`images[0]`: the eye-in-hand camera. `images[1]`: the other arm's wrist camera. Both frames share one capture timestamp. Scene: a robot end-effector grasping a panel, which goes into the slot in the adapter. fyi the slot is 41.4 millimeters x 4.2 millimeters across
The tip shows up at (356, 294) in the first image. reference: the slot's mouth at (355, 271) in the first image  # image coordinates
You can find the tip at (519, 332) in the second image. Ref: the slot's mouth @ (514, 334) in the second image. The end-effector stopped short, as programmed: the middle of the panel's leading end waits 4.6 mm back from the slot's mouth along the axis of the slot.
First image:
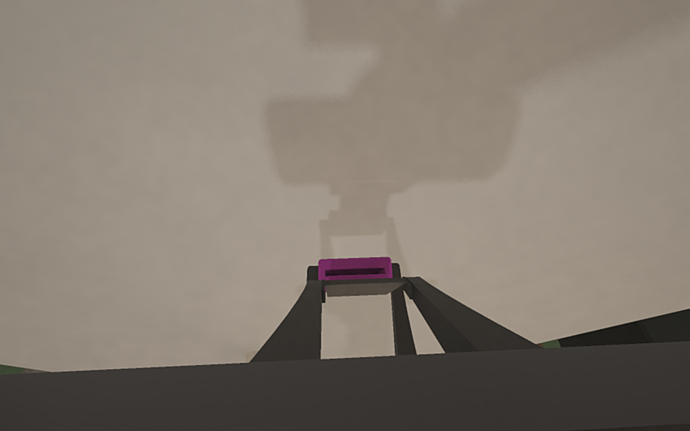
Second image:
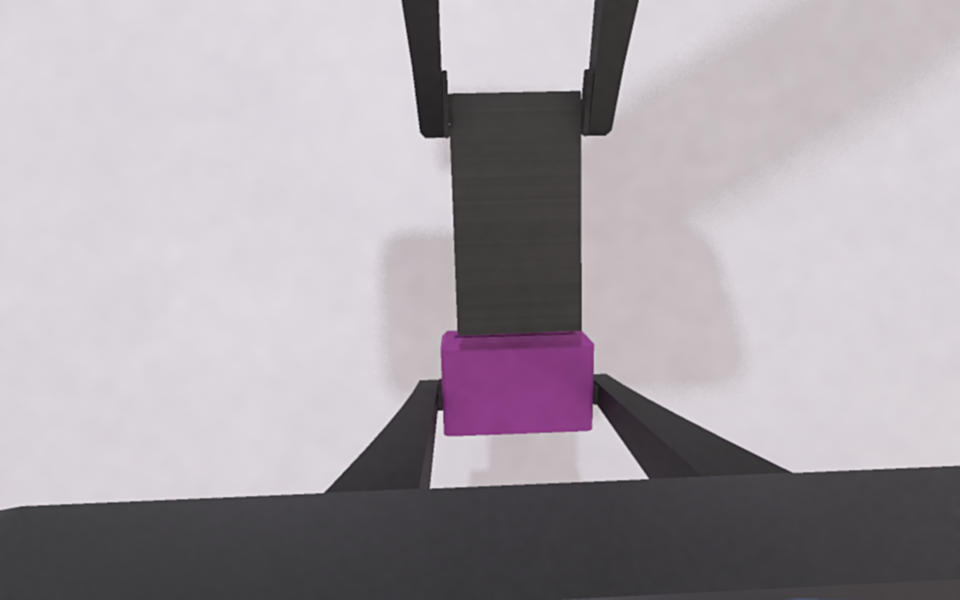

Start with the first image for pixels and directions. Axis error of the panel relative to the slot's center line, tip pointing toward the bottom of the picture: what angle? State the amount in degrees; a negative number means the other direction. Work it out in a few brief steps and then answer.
Tip at (356, 294)
50 mm back along its center line: (362, 286)
If it were straight, that would be at (363, 291)
The difference has a component of 5.0 px toward the top of the picture
At about 1.88 px/mm, that's 5.0 / 1.88 = 2.7 mm
Its back end leans asin(2.7 / 50) = 3° that way, so its tip points toward the bottom of the picture
Final answer: 3

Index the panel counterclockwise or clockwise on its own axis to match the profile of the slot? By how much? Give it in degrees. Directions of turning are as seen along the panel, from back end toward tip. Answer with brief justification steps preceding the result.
Across its tip, its midline runs from (327, 295) to (386, 292)
Matched to the slot, that would run from (327, 295) to (386, 292)
So it's rolled about 0°
Final answer: 0 degrees

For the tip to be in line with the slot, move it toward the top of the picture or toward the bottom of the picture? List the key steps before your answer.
Tip at (356, 294), slot at (355, 271)
Gap along the axis ≈ 4.6 mm
Pushed straight in, it lands at (356, 294)
Its miss has a component of 22.4 px toward the bottom of the picture
Scale that way ≈ 1.48 px/mm
Offset = 22.4 / 1.48 = 15.1 mm
Final answer: Up
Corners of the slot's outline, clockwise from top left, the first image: (325, 269), (385, 267), (385, 273), (325, 276)
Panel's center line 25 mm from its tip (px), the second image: (517, 253)
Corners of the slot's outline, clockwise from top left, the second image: (454, 334), (572, 331), (574, 334), (454, 337)
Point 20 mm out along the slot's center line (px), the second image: (513, 277)
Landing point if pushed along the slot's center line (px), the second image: (519, 346)

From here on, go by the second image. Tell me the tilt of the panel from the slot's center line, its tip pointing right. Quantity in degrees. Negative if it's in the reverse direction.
1
